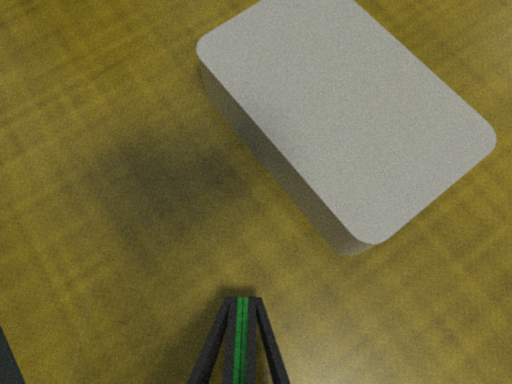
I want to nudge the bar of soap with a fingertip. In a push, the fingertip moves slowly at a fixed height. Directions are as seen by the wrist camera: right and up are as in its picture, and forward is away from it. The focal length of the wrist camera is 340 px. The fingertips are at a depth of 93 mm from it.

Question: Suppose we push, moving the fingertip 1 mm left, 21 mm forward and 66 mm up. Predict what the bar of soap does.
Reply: It slides, and turns clockwise by about 20° (seen from above).

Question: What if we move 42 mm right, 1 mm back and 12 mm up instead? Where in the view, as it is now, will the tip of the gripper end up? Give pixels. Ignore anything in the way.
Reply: [397, 259]
